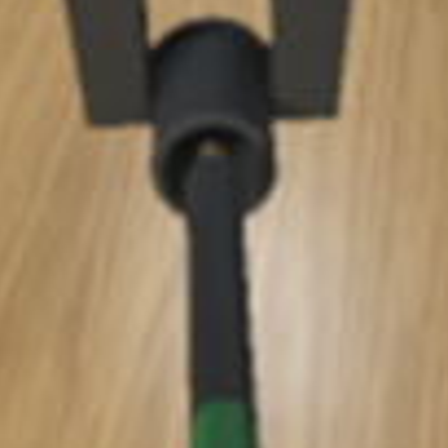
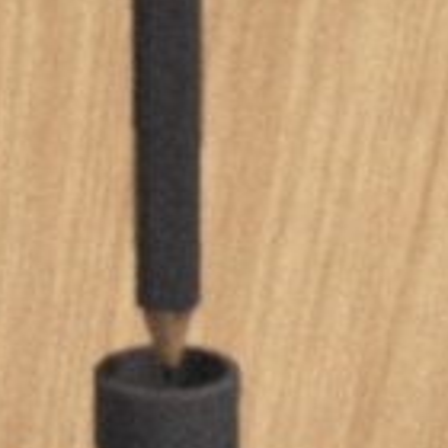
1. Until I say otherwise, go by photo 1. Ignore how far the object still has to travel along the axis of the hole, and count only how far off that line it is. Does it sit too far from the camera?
No.

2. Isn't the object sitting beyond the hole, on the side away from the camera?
No

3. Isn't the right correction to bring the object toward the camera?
No
